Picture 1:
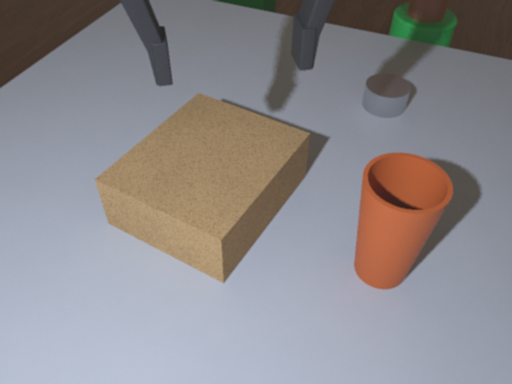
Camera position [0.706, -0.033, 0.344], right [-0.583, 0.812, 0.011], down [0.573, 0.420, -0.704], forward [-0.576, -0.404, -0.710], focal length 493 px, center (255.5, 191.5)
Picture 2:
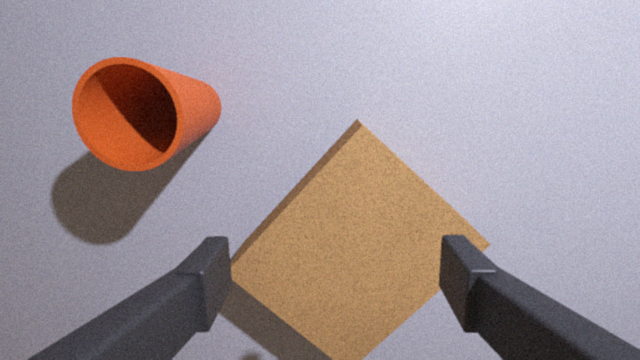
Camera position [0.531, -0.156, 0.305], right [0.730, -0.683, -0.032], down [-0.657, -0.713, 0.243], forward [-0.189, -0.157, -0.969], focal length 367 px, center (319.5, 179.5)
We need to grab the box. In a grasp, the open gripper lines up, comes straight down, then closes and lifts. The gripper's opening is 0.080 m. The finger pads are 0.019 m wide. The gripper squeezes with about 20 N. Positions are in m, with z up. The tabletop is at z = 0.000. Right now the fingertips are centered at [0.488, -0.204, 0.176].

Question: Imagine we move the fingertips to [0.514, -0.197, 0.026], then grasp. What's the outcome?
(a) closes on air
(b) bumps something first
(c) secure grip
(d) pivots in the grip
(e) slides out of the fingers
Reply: e

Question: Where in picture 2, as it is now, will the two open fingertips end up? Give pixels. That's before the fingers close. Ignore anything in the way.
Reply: [299, 144] and [405, 142]
